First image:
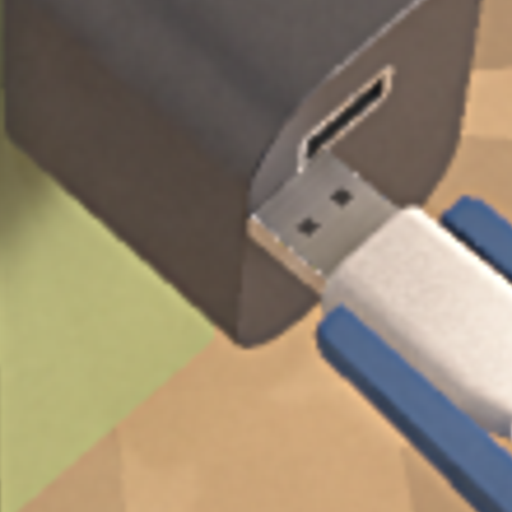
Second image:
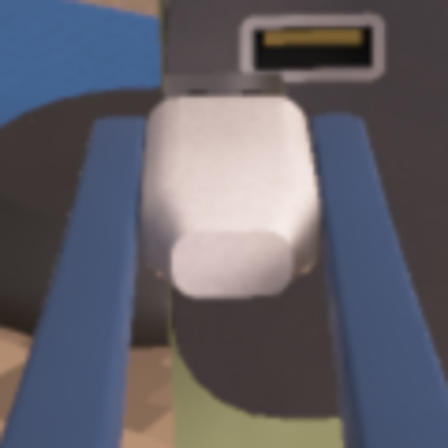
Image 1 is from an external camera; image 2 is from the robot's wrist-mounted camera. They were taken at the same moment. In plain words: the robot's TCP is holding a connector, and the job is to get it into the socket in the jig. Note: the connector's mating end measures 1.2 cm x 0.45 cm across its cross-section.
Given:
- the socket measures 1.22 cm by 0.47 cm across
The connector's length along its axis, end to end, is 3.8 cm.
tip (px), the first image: (286, 190)
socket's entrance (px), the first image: (344, 117)
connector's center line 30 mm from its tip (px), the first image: (489, 360)
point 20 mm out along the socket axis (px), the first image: (478, 233)
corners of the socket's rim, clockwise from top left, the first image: (306, 140), (385, 73), (382, 95), (304, 162)
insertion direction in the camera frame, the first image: [-0.70, -0.63, 0.34]
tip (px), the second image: (223, 93)
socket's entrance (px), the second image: (312, 48)
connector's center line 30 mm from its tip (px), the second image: (230, 222)
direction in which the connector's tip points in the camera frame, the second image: [0.00, -0.25, 0.97]
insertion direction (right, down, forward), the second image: [0.02, -0.27, 0.96]
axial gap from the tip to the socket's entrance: 0 mm
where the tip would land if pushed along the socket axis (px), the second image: (223, 92)
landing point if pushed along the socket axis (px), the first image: (284, 189)

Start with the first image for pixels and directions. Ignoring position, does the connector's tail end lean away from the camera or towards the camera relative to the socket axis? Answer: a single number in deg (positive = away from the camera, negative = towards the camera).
-1.0

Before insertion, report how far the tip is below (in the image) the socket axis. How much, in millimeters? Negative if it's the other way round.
10

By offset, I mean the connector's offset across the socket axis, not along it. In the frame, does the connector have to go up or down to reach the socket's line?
It has to go up in the frame.

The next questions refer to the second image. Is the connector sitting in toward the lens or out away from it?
out
